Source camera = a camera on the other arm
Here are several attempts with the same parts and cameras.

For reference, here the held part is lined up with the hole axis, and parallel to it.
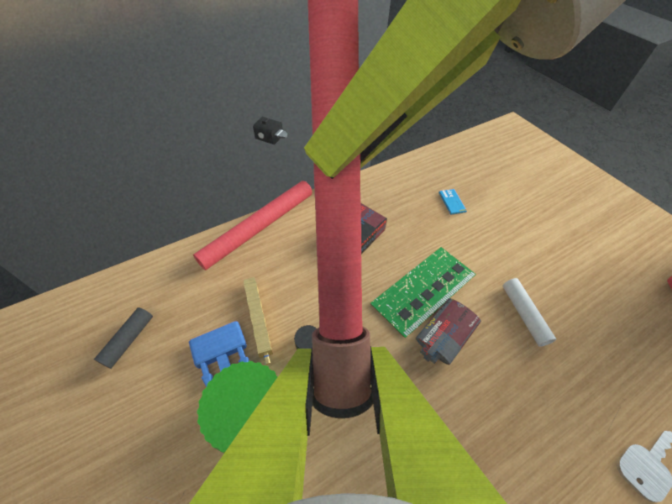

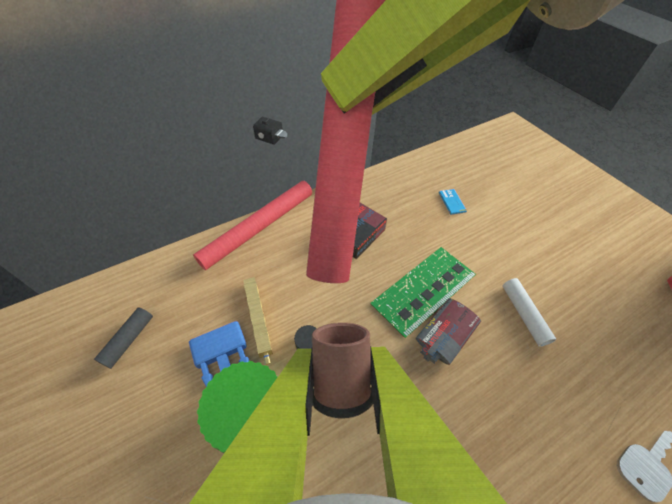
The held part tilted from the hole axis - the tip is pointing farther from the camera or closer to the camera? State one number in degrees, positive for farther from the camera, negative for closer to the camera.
2
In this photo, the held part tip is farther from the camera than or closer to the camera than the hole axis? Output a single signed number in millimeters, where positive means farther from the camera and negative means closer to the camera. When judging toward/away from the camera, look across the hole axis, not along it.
1
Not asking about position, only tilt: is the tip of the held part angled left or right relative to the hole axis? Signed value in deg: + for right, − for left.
-9
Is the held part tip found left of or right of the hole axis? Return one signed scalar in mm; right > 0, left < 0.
-5
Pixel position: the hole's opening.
(341, 333)
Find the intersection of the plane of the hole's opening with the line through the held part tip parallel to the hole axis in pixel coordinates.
(329, 331)

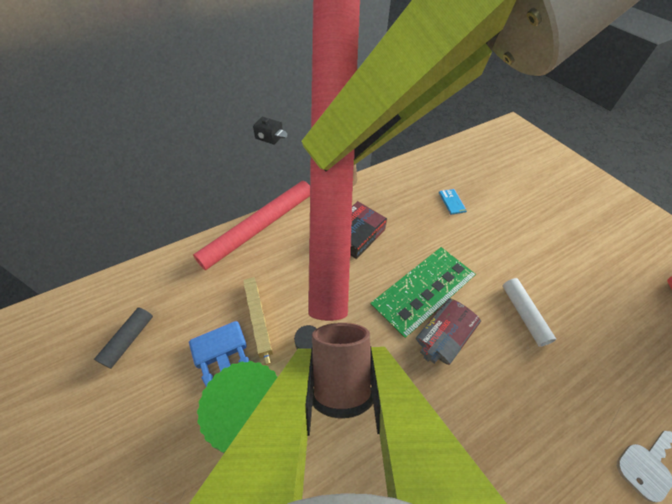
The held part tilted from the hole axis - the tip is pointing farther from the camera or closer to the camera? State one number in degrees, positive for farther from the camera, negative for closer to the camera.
1
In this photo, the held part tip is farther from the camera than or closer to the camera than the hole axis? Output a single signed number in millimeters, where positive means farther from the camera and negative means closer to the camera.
12
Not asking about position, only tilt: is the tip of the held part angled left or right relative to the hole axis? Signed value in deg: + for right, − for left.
-3
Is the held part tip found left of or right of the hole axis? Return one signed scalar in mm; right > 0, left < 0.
-5
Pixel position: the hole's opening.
(341, 333)
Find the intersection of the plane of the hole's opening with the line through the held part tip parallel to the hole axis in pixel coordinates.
(328, 322)

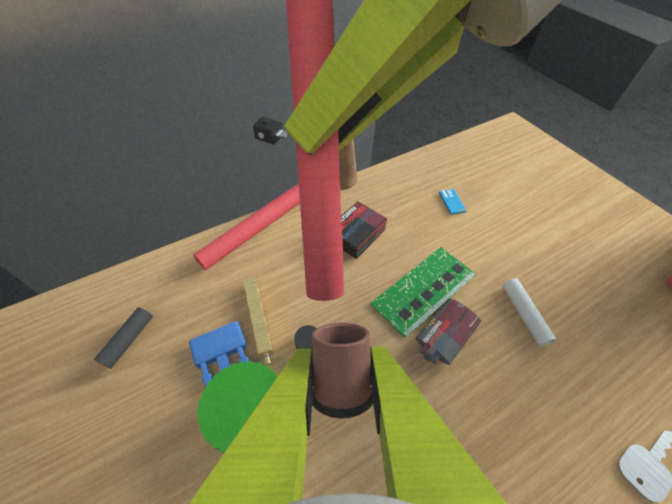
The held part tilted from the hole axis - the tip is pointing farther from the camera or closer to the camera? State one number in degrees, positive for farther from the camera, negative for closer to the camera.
5
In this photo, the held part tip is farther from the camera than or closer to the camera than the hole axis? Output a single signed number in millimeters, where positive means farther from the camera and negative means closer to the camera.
21
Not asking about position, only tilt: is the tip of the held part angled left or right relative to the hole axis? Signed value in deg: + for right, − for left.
1
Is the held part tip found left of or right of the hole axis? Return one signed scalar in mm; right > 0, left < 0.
-6
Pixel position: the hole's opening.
(341, 333)
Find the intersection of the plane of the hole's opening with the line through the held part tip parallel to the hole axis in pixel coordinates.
(326, 315)

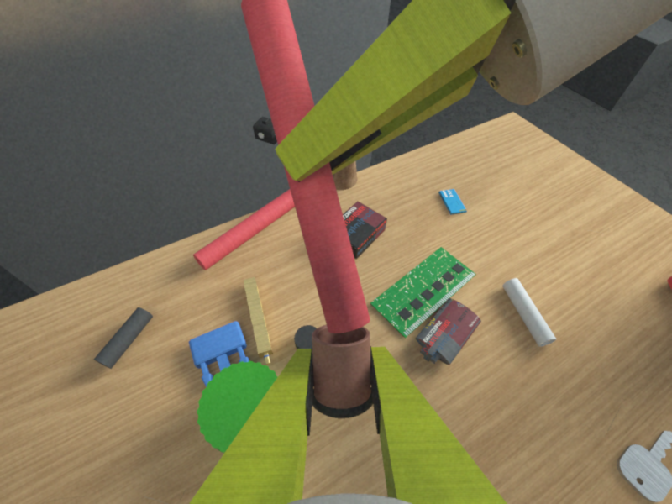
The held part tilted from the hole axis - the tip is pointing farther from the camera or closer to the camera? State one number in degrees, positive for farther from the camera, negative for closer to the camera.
-7
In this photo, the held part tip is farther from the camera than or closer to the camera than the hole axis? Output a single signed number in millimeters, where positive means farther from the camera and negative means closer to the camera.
-2
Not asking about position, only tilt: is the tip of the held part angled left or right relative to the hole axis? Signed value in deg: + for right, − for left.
13
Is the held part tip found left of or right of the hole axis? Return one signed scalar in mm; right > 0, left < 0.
3
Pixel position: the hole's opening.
(341, 333)
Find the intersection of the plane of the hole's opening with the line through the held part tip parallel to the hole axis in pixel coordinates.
(349, 334)

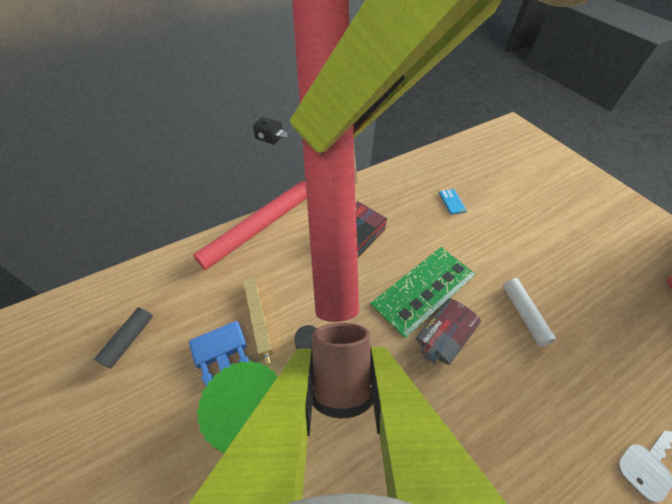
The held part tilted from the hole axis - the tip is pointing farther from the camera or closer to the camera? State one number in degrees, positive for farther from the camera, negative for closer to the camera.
7
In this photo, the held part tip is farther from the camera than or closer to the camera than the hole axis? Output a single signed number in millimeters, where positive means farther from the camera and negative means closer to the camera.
-2
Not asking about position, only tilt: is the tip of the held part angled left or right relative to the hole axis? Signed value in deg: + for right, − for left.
1
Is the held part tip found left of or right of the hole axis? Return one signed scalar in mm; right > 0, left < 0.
-1
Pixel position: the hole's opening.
(341, 333)
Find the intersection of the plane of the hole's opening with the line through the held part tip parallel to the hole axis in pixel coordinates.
(337, 335)

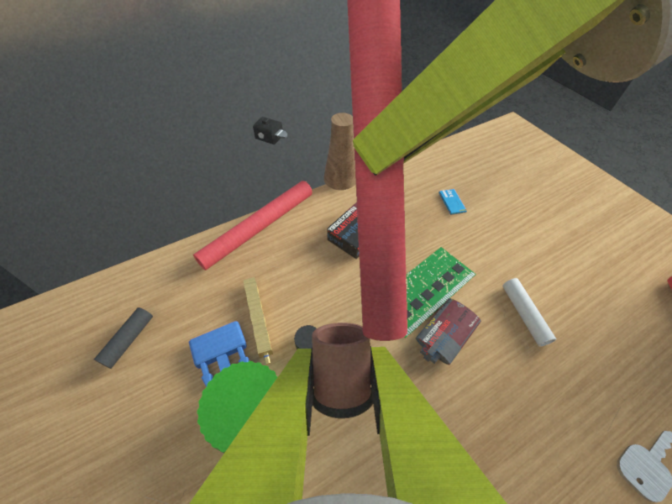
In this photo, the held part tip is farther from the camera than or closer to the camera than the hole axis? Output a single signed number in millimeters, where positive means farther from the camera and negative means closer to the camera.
-4
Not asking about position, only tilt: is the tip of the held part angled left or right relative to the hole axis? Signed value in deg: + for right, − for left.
2
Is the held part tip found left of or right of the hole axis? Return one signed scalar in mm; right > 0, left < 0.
18
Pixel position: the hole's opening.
(341, 333)
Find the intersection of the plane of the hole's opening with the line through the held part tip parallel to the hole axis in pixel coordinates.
(384, 336)

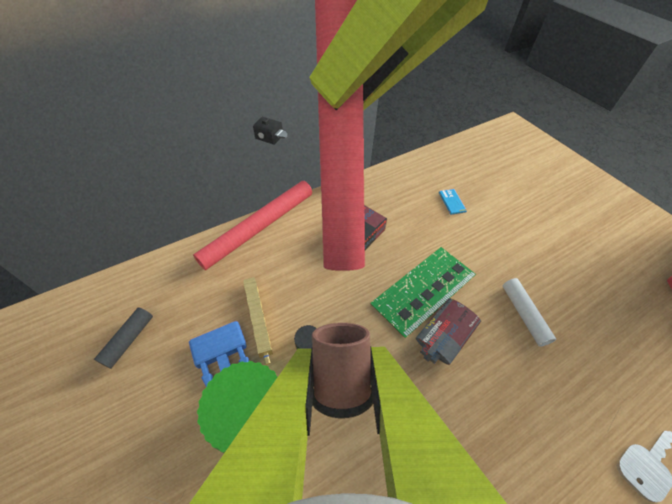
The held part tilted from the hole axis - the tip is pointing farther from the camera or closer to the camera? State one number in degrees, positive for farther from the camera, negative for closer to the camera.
0
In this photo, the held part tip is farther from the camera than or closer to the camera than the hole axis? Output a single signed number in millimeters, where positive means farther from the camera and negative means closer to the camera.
9
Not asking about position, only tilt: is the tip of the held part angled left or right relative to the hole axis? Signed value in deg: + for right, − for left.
0
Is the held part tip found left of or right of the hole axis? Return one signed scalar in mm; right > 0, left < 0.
2
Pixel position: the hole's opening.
(341, 333)
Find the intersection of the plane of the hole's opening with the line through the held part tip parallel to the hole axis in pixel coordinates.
(345, 324)
